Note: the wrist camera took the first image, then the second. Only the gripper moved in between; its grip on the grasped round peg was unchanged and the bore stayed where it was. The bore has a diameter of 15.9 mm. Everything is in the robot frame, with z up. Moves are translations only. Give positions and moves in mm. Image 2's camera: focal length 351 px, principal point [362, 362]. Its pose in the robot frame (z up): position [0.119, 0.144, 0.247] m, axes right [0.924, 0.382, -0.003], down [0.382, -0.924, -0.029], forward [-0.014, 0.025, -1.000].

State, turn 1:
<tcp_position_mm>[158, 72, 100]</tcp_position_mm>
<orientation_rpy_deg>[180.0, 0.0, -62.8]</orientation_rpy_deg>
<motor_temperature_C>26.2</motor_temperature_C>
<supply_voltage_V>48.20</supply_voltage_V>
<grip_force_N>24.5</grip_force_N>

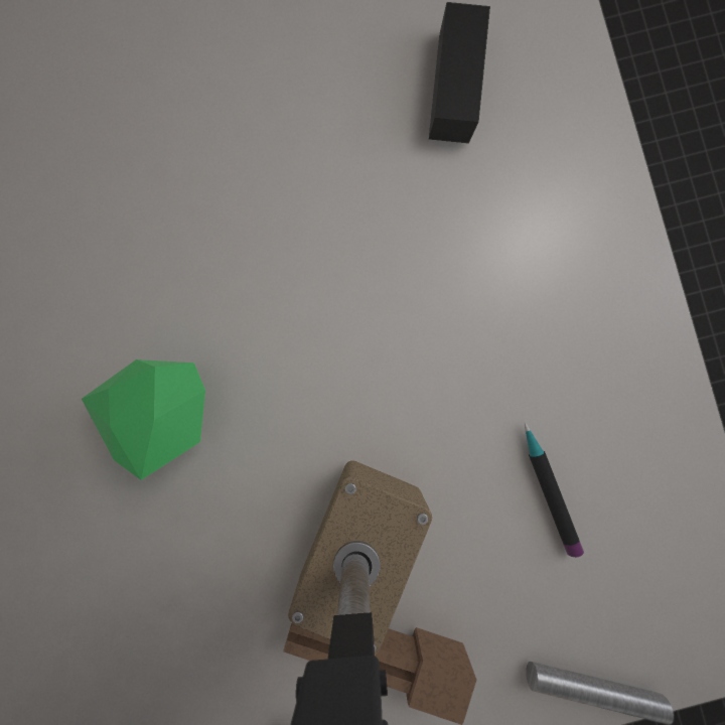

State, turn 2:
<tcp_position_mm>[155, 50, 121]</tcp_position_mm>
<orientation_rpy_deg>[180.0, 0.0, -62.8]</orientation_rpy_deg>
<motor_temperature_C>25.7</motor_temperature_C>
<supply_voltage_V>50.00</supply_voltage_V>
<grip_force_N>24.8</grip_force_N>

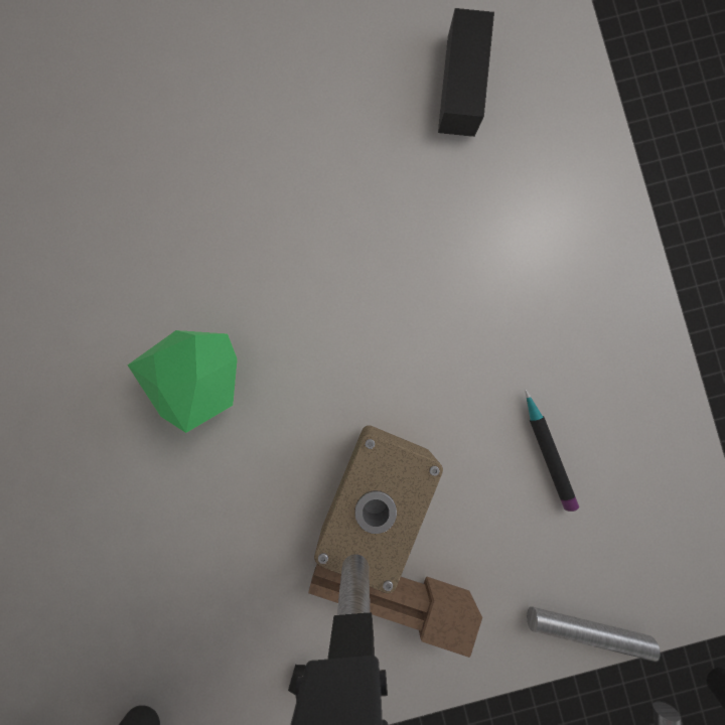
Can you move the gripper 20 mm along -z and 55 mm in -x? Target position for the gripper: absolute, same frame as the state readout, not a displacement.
[100, 50, 101]
